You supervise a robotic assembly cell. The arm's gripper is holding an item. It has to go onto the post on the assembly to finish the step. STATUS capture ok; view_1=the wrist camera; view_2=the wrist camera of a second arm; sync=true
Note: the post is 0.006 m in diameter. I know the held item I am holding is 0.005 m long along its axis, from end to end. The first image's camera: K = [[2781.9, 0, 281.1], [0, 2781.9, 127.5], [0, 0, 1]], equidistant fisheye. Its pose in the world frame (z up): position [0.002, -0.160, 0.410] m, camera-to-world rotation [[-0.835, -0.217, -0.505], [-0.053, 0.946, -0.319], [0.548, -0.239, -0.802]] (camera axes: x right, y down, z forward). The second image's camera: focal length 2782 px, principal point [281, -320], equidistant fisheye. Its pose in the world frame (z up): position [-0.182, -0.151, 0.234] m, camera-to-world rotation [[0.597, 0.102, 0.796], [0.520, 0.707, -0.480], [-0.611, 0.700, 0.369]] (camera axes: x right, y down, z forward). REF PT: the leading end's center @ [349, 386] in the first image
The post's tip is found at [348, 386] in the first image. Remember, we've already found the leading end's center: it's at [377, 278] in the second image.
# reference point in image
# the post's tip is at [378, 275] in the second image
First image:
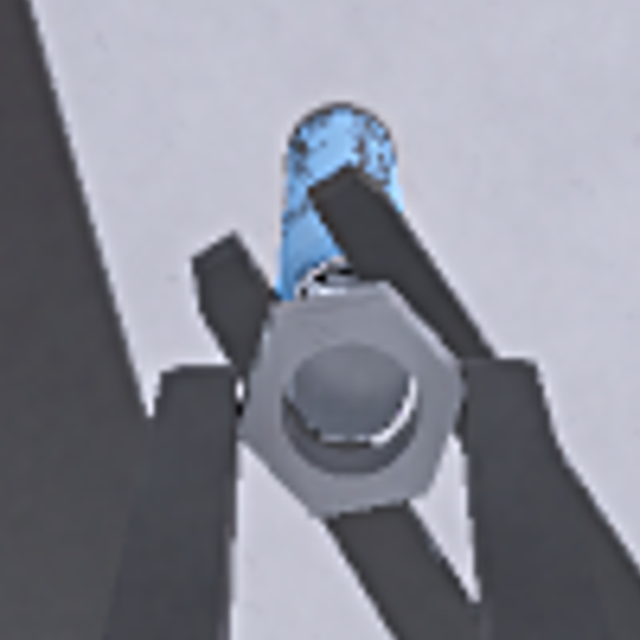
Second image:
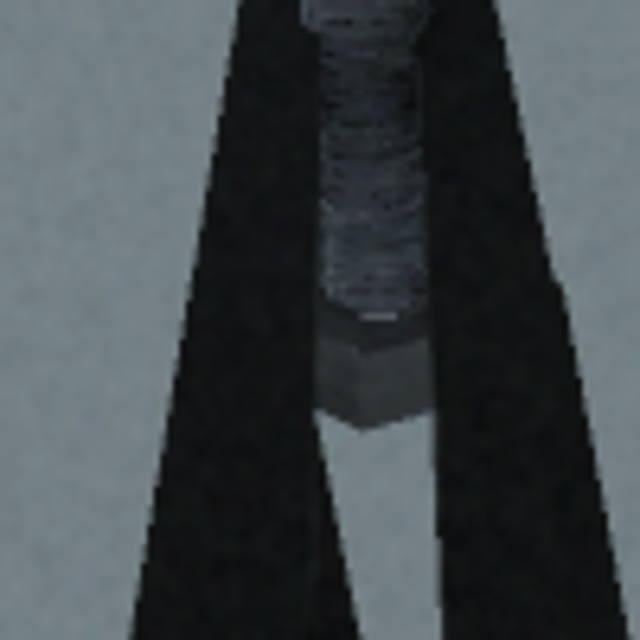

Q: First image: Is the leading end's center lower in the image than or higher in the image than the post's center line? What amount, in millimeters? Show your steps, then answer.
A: Leading end at [349, 386], post at [348, 386]
Gap along the axis ≈ 0.2 mm
Pushed straight on, it lands at [349, 385]
Its miss has a component of 1.0 px toward the top of the picture
Scale that way ≈ 19.98 px/mm
Offset = 1.0 / 19.98 = 0.1 mm
=> Higher, 0.1 mm
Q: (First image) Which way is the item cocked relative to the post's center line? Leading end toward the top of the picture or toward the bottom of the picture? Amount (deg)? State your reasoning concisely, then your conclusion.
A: Leading end at [349, 386]
10 mm back along its center line: [352, 436]
If it were straight, that would be at [351, 435]
The difference has a component of 1.0 px toward the bottom of the picture
At about 21.46 px/mm, that's 1.0 / 21.46 = 0.0 mm
Its rear end leans asin(0.0 / 10) = 0° that way
=> 0°
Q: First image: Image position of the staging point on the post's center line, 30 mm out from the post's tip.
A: [354, 559]
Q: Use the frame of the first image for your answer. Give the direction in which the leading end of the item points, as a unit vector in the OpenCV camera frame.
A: [0.01, -0.13, 0.99]
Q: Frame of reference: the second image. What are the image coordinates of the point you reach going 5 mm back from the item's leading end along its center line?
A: [380, 356]
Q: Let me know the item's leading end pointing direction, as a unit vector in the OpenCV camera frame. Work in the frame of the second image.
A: [-0.06, -0.89, -0.45]
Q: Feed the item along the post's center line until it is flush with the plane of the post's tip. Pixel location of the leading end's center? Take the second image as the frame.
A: [376, 275]
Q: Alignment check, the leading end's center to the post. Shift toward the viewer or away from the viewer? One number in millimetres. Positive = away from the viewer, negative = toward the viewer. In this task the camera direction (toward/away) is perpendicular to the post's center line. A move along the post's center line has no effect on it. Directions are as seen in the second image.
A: 0.0
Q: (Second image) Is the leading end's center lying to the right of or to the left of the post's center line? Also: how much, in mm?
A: Left, 0.1 mm
